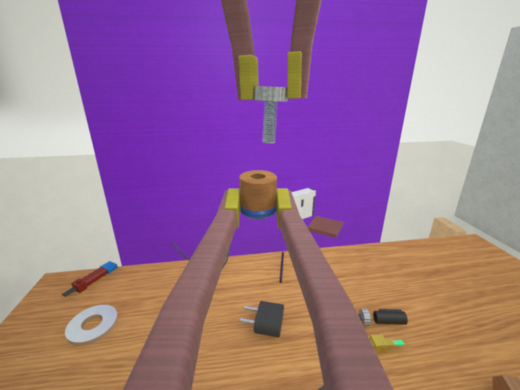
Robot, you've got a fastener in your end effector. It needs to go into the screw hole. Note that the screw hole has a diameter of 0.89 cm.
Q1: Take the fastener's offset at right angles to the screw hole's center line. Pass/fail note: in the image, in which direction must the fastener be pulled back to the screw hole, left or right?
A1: Left
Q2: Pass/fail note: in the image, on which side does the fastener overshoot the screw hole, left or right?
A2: Right
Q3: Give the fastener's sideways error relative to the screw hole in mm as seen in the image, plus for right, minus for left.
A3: +6 mm
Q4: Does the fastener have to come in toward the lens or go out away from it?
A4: in
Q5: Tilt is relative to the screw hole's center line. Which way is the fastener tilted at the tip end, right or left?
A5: Left
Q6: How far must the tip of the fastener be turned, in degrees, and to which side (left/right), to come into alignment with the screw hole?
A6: 2 degrees, right
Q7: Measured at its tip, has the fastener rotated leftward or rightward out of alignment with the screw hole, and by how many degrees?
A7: Leftward, 2°
